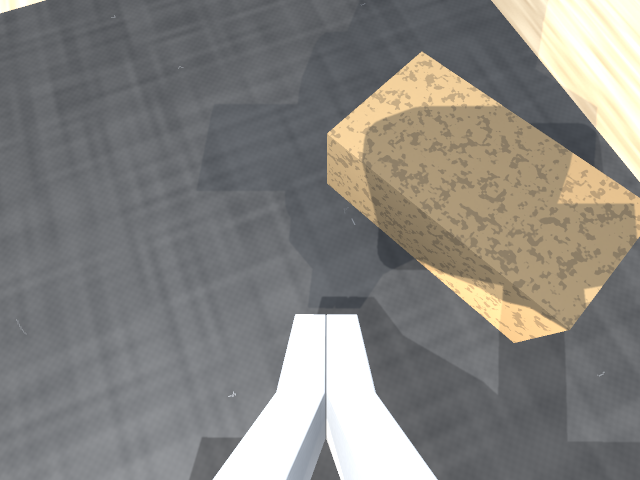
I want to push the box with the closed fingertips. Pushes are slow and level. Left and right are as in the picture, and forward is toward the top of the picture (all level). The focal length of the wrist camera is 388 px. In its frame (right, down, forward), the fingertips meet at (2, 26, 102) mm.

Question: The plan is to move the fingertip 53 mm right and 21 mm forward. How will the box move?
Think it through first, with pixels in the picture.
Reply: The push goes from (326, 336) to (514, 258).
In the picture, it goes mostly right.
The center of mass is at (467, 194).
The push's line passes below the center of mass.
Pushing right, below the center of mass, turns it counterclockwise.
Answer: It slides, and turns counterclockwise by about 25° (seen from above).
